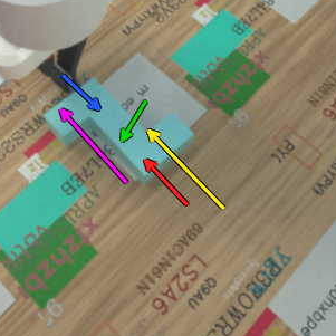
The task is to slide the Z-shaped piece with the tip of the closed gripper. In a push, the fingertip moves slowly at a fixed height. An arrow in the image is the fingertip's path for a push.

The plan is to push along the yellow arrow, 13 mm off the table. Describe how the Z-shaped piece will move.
It slides, and turns counterclockwise by about 15° (seen from above).
